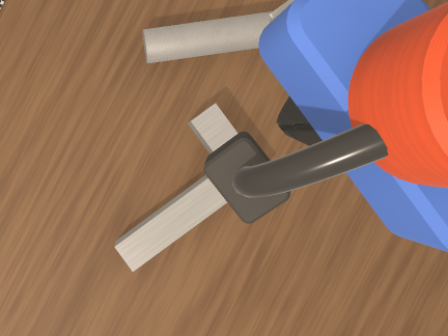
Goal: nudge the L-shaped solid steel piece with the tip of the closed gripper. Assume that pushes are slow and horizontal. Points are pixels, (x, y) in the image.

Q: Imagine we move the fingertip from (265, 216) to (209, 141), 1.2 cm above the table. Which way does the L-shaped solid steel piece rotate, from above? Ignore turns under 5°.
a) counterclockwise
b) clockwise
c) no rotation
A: a
